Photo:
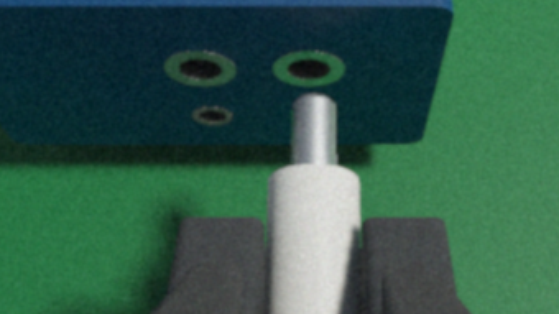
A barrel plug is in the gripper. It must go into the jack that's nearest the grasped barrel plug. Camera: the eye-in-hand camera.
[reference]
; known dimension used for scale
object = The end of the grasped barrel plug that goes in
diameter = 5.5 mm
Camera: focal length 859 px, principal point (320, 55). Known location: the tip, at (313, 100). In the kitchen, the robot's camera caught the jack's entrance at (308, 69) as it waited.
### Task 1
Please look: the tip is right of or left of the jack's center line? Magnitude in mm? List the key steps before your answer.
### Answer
Tip at (313, 100), jack at (308, 69)
Gap along the axis ≈ 7.1 mm
Pushed straight in, it lands at (314, 52)
Its miss has a component of 5.0 px right
Scale that way ≈ 7.44 px/mm
Offset = 5.0 / 7.44 = 0.7 mm
=> right, 0.7 mm

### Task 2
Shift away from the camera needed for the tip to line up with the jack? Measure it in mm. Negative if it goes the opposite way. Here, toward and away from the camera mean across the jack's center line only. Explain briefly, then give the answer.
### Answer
Tip at (313, 100), jack at (308, 69)
Gap along the axis ≈ 7.1 mm
Pushed straight in, it lands at (314, 52)
Its miss has a component of 16.3 px towards the camera
Scale that way ≈ 3.63 px/mm
Offset = 16.3 / 3.63 = 4.5 mm
=> 4.5
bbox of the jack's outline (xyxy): [286, 58, 330, 79]
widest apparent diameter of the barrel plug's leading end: 30 px
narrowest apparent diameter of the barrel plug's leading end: 13 px
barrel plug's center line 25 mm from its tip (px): (312, 297)
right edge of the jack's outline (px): (331, 69)
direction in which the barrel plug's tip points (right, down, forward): [0.00, -0.87, 0.49]
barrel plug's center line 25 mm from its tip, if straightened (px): (312, 297)
